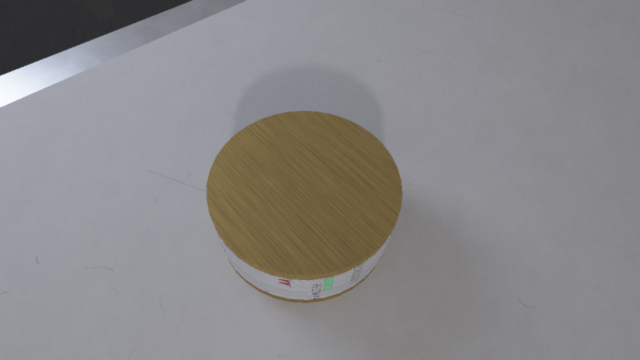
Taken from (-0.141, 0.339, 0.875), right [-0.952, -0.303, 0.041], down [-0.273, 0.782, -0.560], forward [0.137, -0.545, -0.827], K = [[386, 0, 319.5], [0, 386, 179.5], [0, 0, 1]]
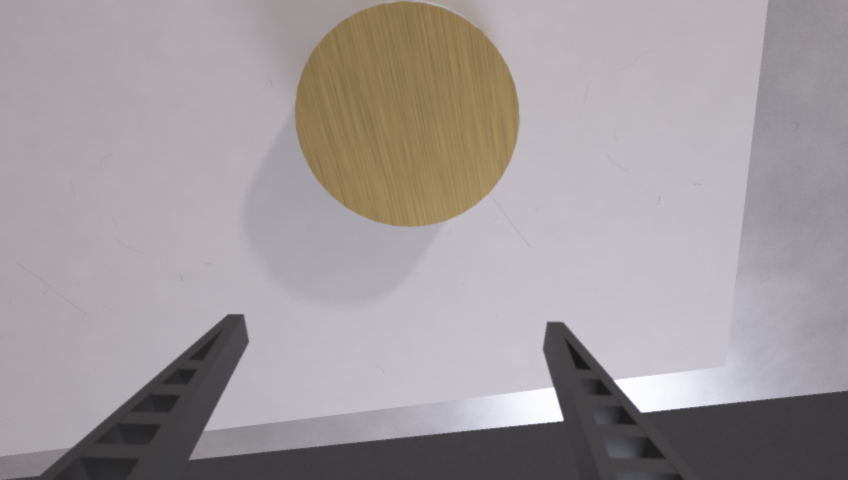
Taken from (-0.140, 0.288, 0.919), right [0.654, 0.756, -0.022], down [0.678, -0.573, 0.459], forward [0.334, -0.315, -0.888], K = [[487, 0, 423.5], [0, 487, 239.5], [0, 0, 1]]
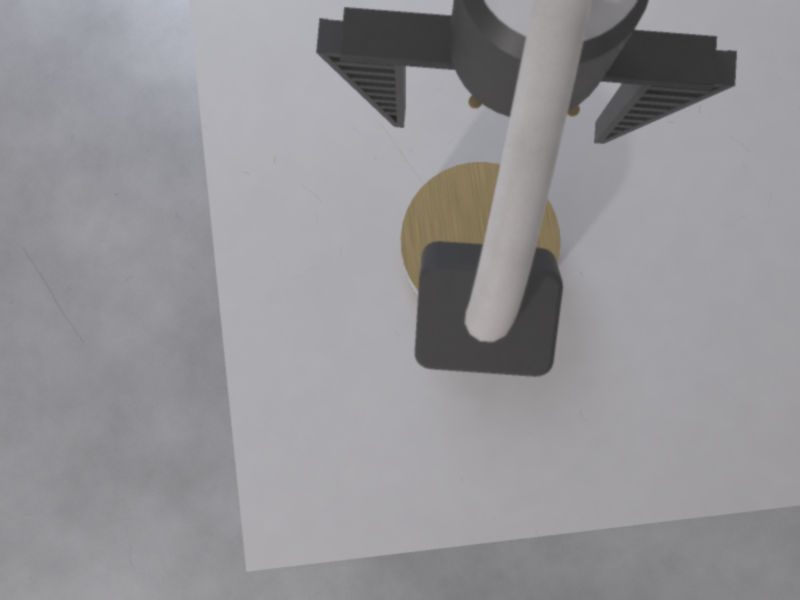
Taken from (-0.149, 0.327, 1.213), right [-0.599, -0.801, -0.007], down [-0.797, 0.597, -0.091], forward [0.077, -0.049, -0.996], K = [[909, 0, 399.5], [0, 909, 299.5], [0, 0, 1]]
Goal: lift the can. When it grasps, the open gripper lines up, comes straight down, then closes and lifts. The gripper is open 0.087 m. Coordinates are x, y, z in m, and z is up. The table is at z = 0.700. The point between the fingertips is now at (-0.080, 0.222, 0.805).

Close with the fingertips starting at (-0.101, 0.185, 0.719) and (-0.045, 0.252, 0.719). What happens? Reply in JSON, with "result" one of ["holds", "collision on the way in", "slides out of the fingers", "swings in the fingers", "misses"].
{"result": "misses"}
